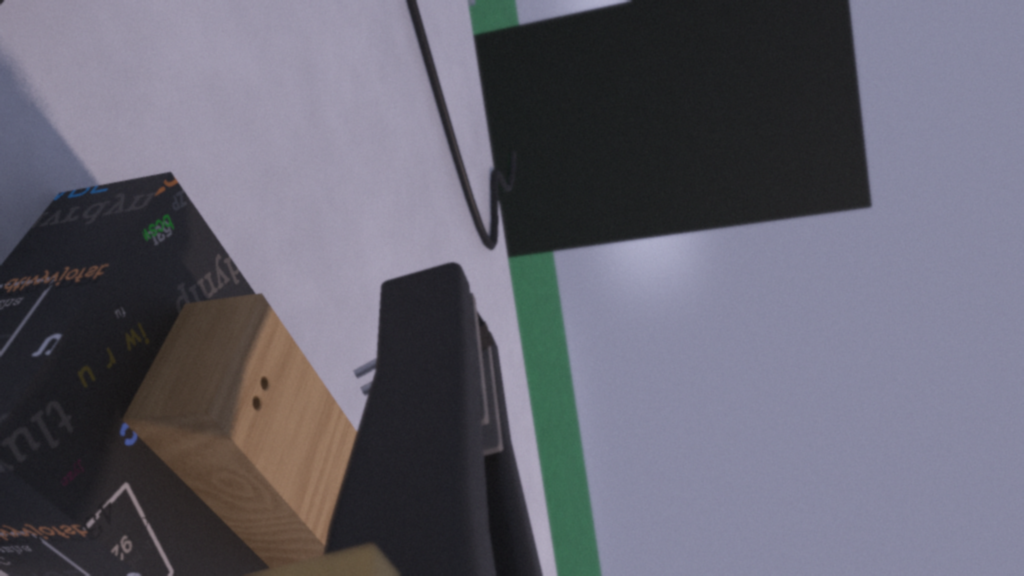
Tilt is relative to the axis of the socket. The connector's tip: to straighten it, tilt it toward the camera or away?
Away, by 21°.
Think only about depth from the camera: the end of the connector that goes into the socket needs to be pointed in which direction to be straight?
Away from the camera
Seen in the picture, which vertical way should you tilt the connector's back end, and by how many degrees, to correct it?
Down, 23°
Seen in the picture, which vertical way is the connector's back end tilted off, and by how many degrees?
Up, 23°
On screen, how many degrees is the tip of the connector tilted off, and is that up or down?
23°, down
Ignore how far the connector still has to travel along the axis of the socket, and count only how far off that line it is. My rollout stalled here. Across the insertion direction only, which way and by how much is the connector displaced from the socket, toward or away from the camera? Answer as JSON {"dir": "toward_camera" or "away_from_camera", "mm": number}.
{"dir": "toward_camera", "mm": 3.1}
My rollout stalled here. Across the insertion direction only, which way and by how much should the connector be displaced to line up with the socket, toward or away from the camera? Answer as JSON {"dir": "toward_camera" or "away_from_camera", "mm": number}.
{"dir": "away_from_camera", "mm": 3.1}
